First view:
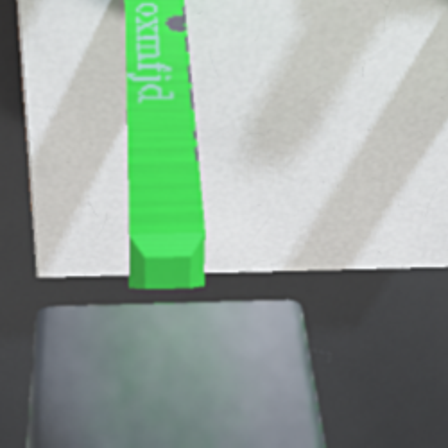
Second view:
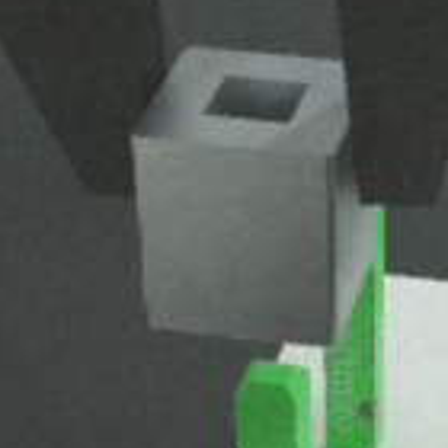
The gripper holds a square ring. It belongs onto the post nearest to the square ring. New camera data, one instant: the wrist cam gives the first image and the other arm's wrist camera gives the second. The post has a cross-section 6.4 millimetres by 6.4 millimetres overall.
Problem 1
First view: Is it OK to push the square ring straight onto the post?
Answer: Yes. It's lined up and straight, so push it straight on.
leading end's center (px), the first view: (167, 386)
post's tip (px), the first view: (167, 272)
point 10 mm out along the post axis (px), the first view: (173, 376)
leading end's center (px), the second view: (264, 288)
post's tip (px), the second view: (272, 372)
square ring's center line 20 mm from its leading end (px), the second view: (257, 109)
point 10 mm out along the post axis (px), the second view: (269, 290)
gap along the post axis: 10.6 mm
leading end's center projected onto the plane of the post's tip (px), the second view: (267, 374)
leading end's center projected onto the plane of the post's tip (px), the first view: (162, 276)
